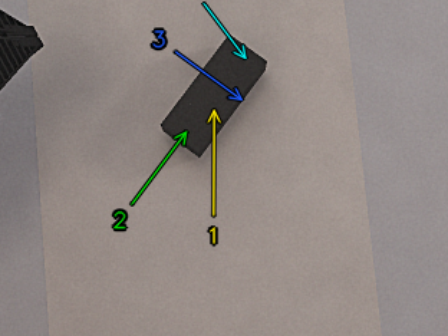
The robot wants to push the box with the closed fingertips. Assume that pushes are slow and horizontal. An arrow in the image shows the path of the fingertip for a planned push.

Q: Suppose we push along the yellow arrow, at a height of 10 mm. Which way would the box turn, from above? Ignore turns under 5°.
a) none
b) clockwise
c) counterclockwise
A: b
